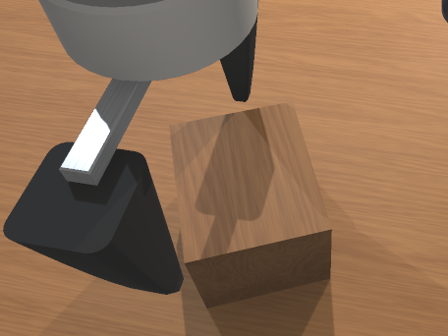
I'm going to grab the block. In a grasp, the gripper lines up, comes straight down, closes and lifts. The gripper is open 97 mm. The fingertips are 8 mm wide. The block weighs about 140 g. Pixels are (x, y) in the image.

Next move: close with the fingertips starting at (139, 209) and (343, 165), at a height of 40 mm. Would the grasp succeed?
Yes
